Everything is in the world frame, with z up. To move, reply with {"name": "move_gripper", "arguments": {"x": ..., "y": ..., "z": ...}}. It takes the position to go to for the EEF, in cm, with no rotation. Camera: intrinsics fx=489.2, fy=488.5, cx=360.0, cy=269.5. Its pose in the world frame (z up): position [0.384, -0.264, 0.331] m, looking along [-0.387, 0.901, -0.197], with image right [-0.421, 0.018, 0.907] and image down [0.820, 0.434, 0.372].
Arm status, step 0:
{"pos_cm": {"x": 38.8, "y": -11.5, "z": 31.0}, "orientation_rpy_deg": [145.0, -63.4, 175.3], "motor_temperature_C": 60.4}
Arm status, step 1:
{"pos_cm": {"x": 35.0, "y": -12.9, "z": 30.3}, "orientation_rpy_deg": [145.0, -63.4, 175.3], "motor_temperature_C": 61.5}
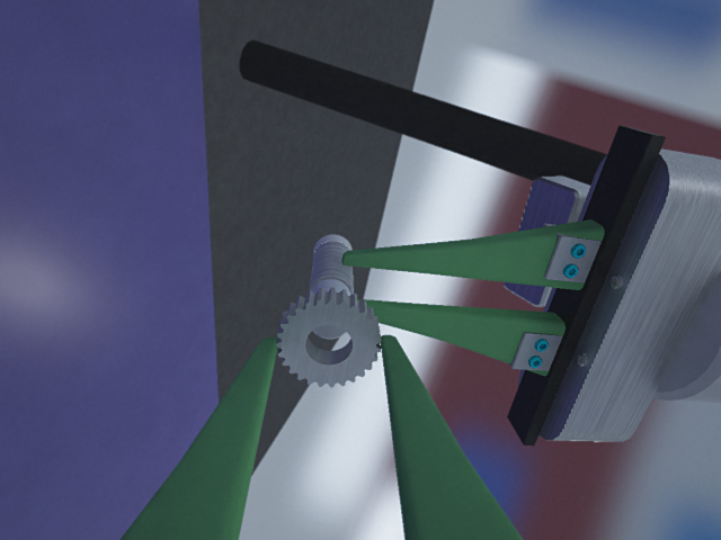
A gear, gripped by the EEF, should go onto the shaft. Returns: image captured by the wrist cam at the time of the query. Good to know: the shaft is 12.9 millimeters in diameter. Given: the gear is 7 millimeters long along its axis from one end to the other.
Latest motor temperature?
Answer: 61.5 C

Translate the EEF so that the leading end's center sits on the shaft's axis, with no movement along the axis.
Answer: {"name": "move_gripper", "arguments": {"x": 35.0, "y": -12.9, "z": 30.3}}

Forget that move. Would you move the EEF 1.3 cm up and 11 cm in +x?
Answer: {"name": "move_gripper", "arguments": {"x": 46.0, "y": -12.9, "z": 31.6}}
